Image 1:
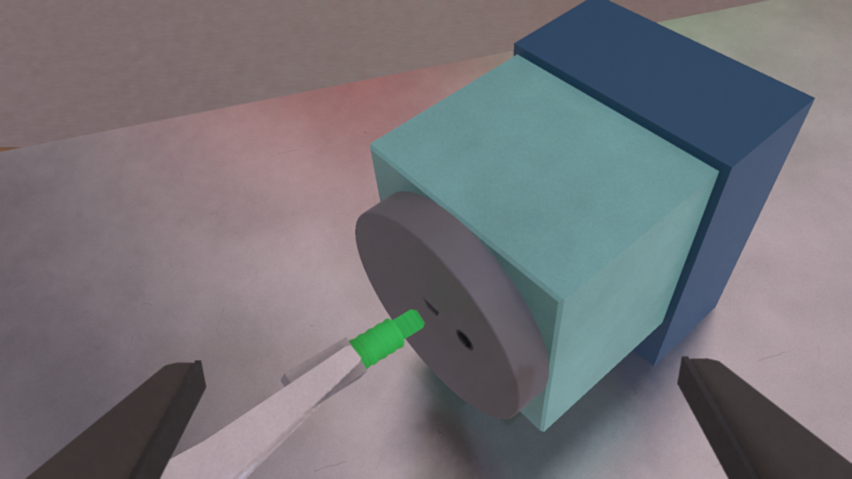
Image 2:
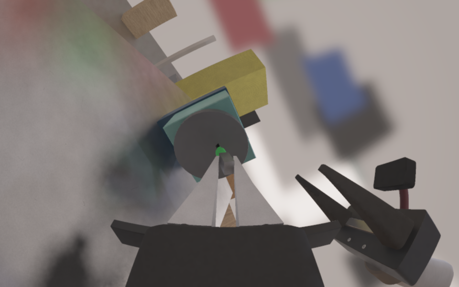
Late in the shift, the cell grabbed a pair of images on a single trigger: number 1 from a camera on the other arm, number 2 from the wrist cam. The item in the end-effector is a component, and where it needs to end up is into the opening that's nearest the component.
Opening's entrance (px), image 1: (431, 308)
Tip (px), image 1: (419, 317)
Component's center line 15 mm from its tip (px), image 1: (380, 341)
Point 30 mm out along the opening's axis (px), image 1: (355, 366)
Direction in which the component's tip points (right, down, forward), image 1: [0.76, -0.41, 0.50]
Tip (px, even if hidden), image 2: (218, 149)
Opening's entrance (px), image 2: (218, 147)
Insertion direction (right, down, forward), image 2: [-0.08, -0.37, 0.93]
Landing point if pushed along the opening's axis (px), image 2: (218, 147)
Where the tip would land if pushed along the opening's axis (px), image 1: (431, 308)
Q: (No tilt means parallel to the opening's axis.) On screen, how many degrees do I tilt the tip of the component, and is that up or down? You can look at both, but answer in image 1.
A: 5°, up
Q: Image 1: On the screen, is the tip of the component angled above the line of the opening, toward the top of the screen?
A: No
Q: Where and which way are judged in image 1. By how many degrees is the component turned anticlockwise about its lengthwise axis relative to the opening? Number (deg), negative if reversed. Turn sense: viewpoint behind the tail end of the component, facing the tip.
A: -24
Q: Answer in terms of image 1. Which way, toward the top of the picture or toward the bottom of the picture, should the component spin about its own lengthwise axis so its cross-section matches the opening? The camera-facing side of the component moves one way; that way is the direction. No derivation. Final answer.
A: Up
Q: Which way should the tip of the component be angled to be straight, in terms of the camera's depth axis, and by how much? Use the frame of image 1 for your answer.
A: Toward the camera, 9°
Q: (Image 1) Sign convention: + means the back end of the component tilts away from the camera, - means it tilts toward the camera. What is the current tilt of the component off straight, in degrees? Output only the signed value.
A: -9
